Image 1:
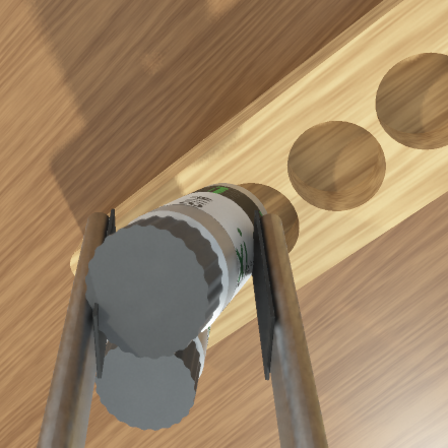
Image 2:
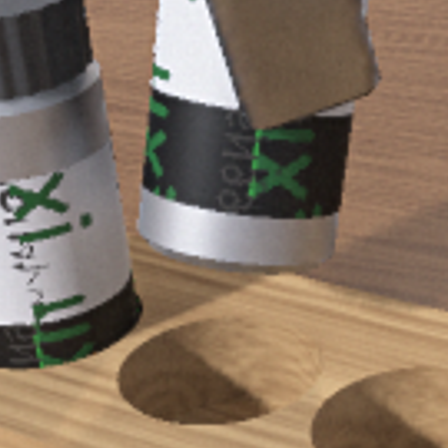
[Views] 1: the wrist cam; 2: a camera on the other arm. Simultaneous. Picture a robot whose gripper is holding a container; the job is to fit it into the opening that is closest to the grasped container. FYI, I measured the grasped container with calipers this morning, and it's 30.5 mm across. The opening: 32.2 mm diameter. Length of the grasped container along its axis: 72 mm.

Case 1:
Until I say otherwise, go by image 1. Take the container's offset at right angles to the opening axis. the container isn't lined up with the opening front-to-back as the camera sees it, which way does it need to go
back, away from the camera
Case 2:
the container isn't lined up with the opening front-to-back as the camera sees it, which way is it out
forward, toward the camera
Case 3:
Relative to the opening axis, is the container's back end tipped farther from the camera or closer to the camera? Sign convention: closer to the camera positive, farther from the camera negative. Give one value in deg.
+14.2
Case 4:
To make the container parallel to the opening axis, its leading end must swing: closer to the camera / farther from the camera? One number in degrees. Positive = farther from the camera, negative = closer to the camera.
-14.2
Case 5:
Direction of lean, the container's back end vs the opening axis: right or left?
Left
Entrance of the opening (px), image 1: [252, 225]
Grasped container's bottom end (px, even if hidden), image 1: [226, 229]
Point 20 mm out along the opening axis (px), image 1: [249, 254]
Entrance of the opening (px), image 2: [220, 368]
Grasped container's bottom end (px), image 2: [235, 251]
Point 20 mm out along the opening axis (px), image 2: [206, 253]
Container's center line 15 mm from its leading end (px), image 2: [246, 155]
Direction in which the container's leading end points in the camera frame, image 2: [-0.14, 0.94, 0.31]
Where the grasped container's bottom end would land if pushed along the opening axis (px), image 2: [245, 336]
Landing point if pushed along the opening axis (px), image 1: [230, 208]
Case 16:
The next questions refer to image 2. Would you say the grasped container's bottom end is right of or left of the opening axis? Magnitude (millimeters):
Right, 4 mm
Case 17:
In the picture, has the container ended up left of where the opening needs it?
No
